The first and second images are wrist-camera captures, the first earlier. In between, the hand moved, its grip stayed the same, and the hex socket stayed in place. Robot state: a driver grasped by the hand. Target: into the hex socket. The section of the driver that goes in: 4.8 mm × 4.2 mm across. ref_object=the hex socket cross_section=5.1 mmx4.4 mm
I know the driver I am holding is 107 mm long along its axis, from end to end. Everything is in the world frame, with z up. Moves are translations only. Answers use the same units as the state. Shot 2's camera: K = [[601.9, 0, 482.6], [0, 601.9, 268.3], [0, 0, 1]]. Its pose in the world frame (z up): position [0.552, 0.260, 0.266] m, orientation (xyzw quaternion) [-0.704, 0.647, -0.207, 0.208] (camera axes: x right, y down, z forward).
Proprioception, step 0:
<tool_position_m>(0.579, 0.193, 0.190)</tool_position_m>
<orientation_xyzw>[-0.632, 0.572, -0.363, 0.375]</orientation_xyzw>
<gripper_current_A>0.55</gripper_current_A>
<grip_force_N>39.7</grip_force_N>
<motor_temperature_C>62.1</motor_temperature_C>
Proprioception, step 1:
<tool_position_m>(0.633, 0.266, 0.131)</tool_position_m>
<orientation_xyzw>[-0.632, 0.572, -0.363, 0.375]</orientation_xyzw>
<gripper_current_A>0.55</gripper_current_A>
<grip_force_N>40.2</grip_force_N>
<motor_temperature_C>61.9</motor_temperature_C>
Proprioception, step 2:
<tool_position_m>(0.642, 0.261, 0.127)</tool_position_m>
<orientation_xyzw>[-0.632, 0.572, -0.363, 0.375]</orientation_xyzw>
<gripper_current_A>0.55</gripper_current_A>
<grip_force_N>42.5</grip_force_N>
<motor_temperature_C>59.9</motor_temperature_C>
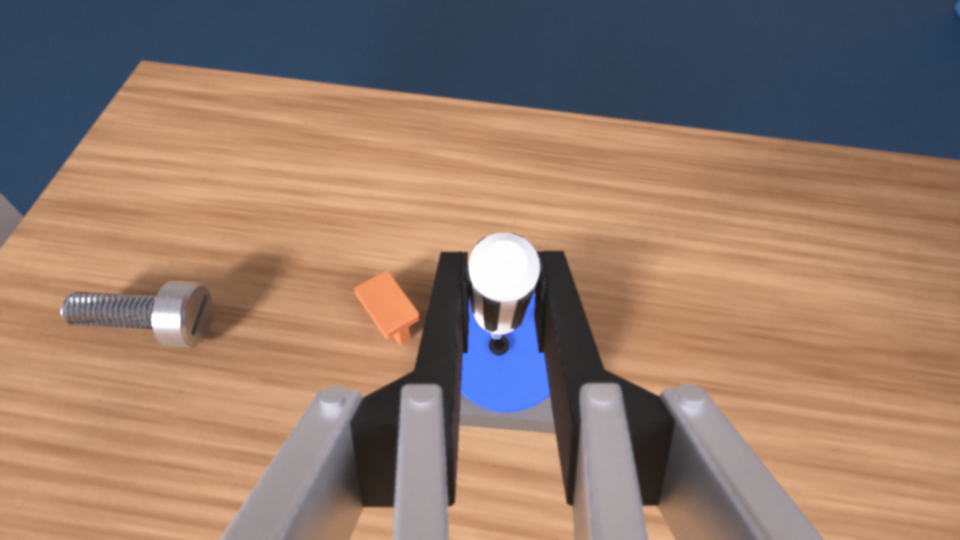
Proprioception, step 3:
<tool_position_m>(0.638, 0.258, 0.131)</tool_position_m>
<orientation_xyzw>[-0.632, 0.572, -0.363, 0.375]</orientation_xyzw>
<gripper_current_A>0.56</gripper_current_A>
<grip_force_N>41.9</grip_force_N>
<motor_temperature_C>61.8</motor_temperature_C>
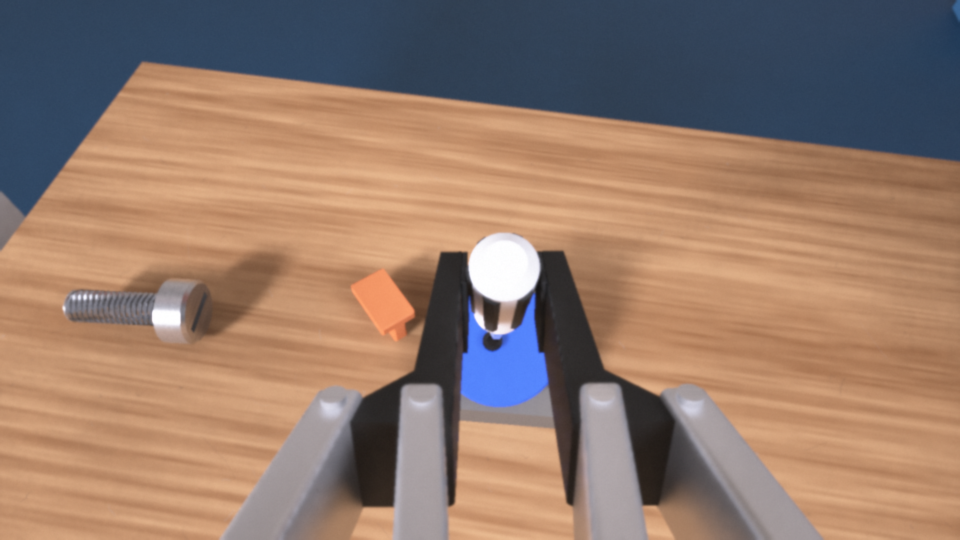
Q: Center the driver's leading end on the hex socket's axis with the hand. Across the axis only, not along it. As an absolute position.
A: (0.638, 0.259, 0.131)
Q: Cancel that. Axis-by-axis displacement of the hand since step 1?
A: (0.005, -0.008, 0.000)
